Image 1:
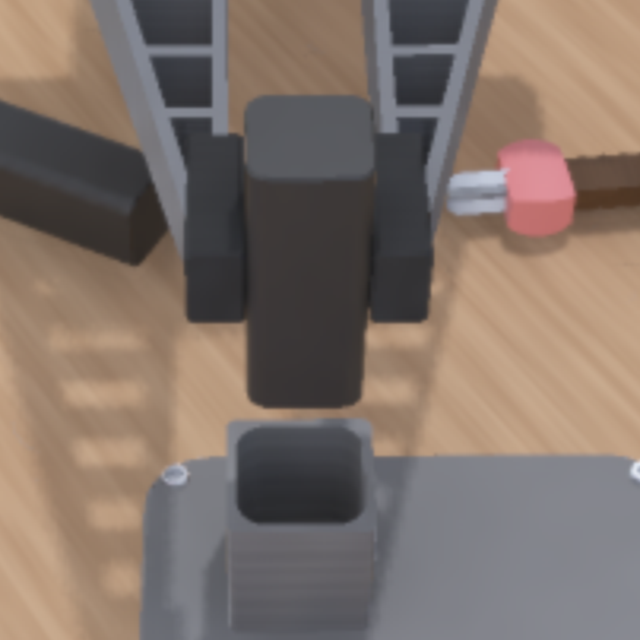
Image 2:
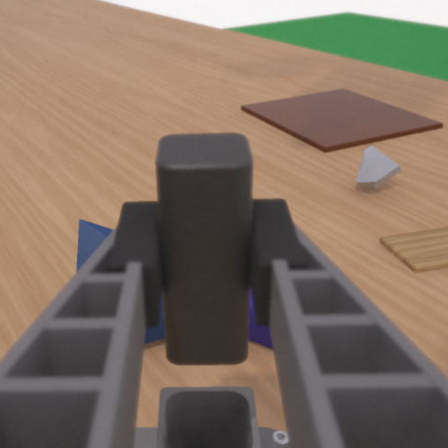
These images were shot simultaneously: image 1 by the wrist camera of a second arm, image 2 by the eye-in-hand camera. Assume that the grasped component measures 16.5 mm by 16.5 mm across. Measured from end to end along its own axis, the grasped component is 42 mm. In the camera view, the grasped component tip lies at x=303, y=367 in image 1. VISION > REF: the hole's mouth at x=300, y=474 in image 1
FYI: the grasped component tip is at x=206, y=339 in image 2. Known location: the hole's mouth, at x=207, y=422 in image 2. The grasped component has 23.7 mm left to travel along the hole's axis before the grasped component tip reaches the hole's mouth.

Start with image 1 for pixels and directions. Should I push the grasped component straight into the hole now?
Yes. It's lined up and straight, so push it straight in.
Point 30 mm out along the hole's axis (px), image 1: x=304, y=336
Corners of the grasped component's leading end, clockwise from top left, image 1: x=248, y=328, x=356, y=327, x=360, y=407, x=249, y=408
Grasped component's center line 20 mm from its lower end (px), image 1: x=306, y=265
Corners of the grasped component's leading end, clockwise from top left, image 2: x=170, y=317, x=241, y=316, x=247, y=364, x=167, y=365
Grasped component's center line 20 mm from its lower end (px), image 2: x=205, y=257
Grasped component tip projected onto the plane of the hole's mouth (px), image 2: x=207, y=422
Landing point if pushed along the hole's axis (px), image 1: x=300, y=474

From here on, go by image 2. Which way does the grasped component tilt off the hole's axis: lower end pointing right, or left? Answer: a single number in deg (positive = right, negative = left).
0
